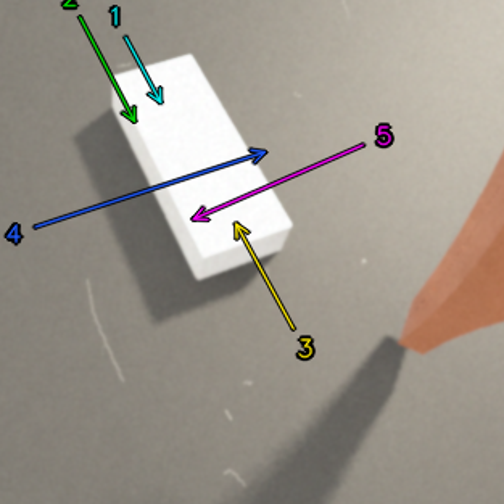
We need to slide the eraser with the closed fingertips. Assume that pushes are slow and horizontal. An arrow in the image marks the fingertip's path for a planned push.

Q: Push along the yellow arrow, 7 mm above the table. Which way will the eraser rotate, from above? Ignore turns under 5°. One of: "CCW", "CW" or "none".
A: none
